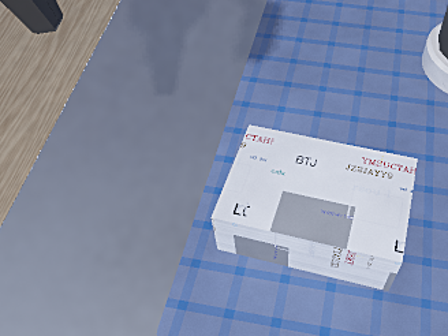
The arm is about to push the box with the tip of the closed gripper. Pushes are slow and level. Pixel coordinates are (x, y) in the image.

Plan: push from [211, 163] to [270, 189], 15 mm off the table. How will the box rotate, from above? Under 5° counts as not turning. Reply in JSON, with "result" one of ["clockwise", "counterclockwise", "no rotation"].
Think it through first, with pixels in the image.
In the image, it goes mostly right.
The center of mass is at [316, 204]. Projected to the push's height, it's at [315, 208].
The push's line passes through the center of mass.
Pushing right, through the center of mass, slides it with almost no turn.
Answer: {"result": "no rotation"}
